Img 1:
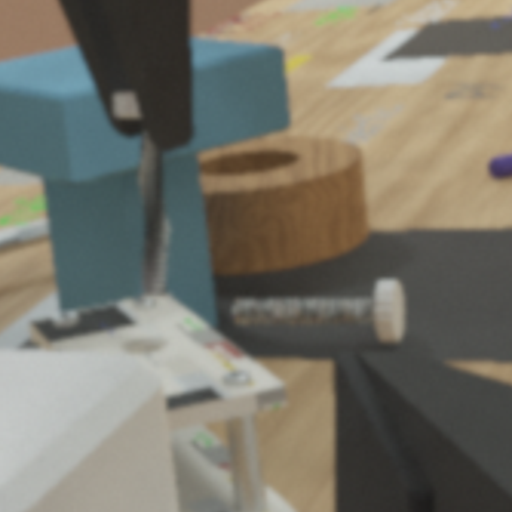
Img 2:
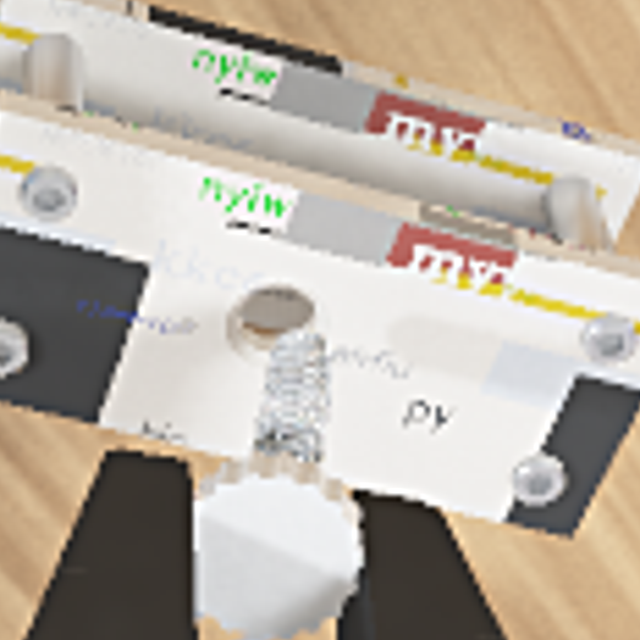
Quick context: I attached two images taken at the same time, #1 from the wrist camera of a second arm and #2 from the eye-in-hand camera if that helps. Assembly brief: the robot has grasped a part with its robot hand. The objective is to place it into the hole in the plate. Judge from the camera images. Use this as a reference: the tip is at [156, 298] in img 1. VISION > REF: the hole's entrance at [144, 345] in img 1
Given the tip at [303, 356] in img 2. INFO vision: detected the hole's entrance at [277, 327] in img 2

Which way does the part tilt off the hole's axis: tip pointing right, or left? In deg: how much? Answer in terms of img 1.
5 deg left
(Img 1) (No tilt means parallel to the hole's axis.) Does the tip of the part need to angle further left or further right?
Further right
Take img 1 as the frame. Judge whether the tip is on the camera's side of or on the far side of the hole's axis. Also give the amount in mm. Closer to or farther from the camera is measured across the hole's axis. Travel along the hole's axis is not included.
0 mm
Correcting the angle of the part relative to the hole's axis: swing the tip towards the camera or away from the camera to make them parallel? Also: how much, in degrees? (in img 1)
13 deg away
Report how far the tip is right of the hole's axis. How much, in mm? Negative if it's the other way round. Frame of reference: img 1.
3
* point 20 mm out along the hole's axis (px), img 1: [129, 227]
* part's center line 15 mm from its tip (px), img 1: [153, 205]
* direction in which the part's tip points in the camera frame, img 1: [0.03, 1.00, 0.03]
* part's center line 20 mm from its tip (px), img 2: [284, 470]
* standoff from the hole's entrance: 8 mm
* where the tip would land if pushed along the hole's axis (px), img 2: [297, 300]
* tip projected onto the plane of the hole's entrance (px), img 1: [161, 343]
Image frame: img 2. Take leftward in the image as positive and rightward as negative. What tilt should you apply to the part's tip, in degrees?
6°
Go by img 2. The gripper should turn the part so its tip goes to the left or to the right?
So the tip goes to the left.
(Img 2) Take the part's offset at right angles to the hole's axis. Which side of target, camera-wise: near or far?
Near.
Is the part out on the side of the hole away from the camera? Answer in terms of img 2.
No
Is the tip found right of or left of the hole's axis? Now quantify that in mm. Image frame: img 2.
2 mm right
